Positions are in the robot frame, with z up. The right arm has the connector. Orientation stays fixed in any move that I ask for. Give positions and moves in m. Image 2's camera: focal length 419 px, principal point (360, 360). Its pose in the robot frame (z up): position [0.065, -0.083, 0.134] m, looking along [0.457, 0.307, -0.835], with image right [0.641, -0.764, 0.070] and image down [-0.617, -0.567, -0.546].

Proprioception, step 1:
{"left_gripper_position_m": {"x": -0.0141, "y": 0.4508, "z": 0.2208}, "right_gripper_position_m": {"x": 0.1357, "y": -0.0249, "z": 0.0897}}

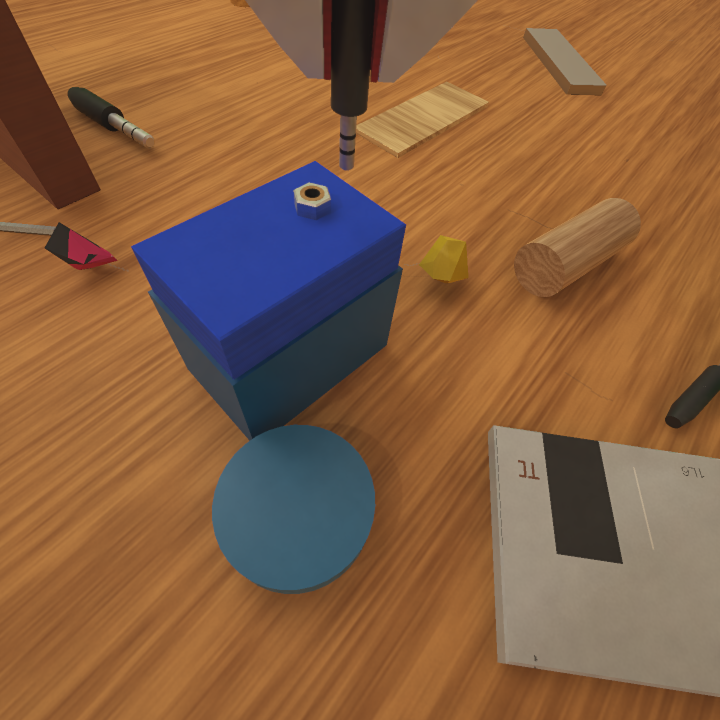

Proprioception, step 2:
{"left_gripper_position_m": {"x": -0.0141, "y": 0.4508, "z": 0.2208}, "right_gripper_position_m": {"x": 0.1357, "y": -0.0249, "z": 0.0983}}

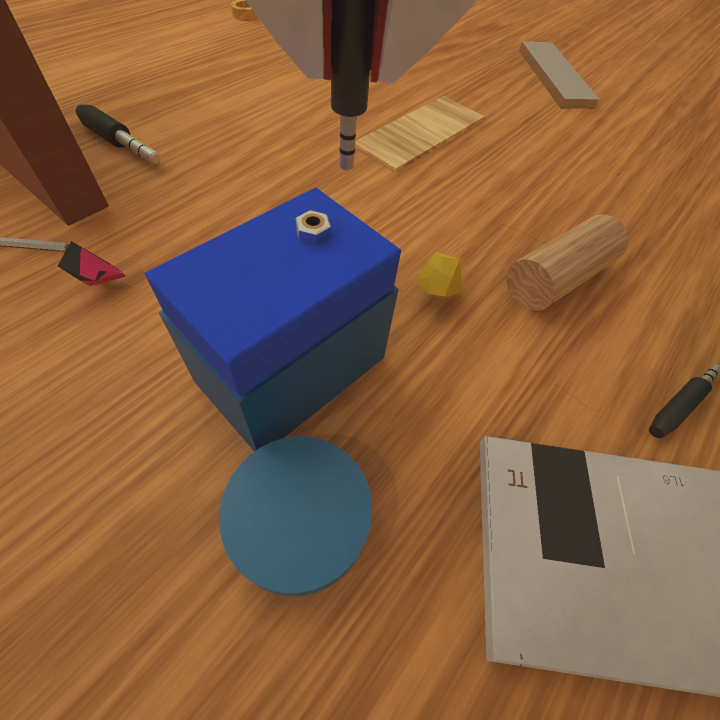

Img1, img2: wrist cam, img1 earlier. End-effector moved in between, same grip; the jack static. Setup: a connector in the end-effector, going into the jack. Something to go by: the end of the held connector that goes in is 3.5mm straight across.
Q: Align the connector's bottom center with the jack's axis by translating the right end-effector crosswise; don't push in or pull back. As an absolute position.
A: {"x": 0.1317, "y": -0.0174, "z": 0.0983}
